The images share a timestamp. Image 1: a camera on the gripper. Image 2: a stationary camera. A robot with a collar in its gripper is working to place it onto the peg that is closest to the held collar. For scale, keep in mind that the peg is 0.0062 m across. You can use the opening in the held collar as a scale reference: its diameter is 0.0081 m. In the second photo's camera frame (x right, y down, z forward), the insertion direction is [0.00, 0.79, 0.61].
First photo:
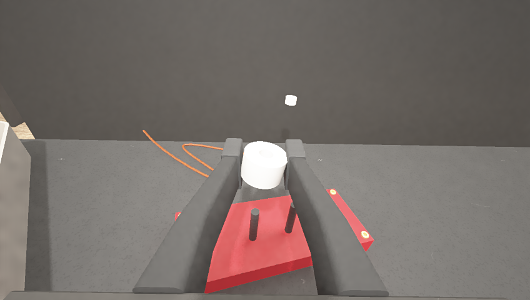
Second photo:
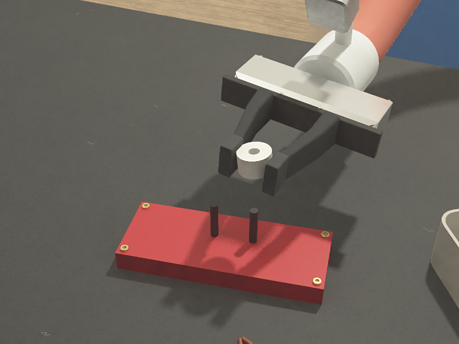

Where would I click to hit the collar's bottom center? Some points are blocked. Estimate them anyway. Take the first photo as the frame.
(261, 174)
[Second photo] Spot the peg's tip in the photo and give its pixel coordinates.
(254, 210)
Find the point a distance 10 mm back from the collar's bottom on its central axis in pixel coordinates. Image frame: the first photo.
(264, 161)
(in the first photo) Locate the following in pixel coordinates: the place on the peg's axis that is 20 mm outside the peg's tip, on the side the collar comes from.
(257, 191)
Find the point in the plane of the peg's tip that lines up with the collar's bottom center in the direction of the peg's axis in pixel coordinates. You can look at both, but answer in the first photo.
(256, 214)
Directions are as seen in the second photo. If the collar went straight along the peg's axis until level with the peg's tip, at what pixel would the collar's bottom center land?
(254, 208)
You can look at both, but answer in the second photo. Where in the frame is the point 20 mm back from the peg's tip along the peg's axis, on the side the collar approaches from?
(254, 189)
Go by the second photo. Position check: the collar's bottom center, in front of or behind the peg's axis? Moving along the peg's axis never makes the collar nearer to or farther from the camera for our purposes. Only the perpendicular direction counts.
Behind
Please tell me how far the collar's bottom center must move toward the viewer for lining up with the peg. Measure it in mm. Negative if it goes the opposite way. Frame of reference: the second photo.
2.4
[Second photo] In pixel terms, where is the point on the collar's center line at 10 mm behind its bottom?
(254, 157)
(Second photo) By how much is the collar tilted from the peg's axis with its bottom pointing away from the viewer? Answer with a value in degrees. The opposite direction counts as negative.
-3
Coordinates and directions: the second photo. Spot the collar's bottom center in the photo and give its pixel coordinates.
(255, 169)
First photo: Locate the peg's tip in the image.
(255, 211)
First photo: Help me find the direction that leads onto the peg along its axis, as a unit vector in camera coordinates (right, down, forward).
[-0.09, 0.83, 0.55]
